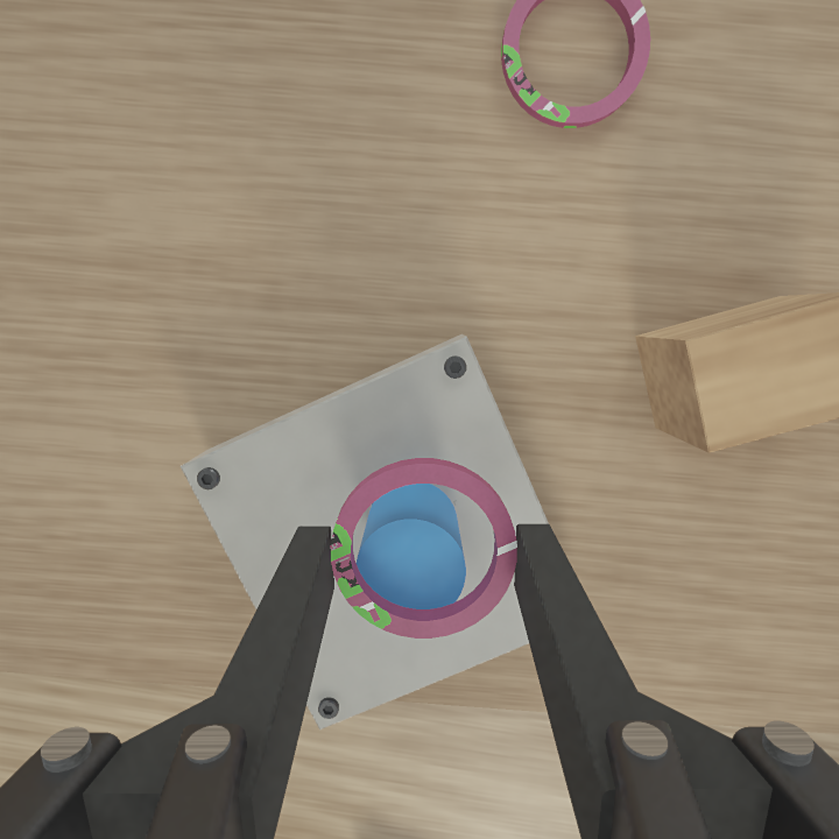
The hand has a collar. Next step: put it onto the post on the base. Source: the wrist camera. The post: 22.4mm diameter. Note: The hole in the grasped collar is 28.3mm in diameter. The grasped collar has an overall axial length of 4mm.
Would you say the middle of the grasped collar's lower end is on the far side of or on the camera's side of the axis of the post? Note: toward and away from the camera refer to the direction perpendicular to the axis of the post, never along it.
camera's side
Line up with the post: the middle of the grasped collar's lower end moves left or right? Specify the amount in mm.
left, 2.5 mm
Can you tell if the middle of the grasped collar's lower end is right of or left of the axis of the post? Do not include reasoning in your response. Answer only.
right
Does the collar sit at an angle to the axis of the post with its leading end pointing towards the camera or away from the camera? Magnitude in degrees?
towards, 2 deg
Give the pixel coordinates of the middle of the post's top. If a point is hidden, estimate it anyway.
[410, 572]
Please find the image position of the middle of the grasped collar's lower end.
[423, 544]
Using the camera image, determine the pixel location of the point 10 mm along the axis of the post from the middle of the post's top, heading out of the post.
[409, 594]
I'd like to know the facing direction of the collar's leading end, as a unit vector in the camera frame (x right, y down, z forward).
[-0.01, -0.20, 0.98]
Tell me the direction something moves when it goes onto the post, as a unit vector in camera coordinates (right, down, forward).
[0.00, -0.16, 0.99]
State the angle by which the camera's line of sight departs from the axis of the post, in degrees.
23 deg
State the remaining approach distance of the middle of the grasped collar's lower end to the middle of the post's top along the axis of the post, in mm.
0.9 mm
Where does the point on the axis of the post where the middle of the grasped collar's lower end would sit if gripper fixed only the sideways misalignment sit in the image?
[410, 573]
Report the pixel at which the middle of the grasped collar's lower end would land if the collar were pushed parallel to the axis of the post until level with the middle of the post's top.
[423, 542]
